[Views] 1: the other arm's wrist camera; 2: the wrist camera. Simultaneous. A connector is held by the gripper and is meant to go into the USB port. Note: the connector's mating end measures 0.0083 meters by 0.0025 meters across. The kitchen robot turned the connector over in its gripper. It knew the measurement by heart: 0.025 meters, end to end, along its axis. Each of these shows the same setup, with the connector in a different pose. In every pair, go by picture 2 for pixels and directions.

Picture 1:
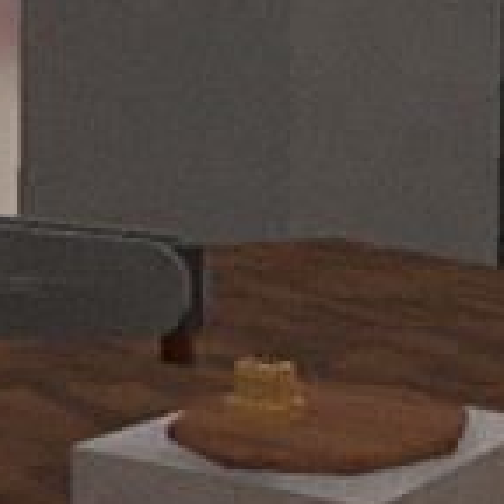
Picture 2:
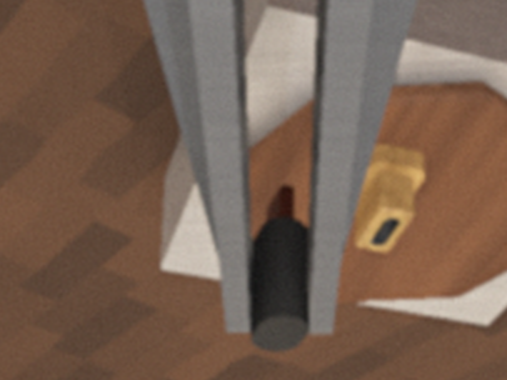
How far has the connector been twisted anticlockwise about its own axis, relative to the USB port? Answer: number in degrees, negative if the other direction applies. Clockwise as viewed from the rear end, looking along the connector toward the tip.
-2.8
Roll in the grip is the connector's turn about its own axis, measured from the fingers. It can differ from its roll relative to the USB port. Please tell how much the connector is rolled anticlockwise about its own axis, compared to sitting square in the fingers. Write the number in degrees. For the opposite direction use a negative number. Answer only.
-20.5
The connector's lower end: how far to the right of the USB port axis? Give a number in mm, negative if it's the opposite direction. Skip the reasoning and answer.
-17
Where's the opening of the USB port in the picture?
(385, 231)

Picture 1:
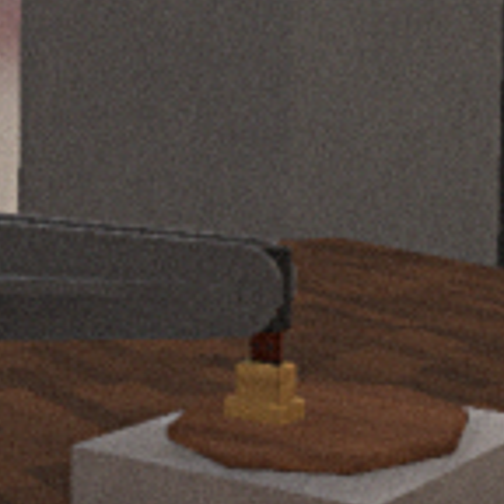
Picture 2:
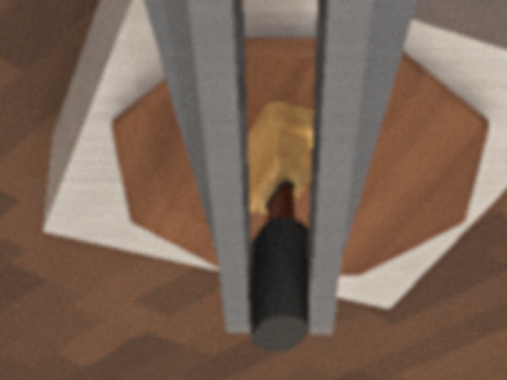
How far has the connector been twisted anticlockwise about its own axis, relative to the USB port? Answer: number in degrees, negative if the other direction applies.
0.0
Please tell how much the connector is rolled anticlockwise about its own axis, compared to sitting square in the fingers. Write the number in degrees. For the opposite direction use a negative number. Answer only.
-22.4
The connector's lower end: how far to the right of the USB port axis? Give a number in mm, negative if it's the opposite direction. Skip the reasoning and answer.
0
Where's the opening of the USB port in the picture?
(279, 196)
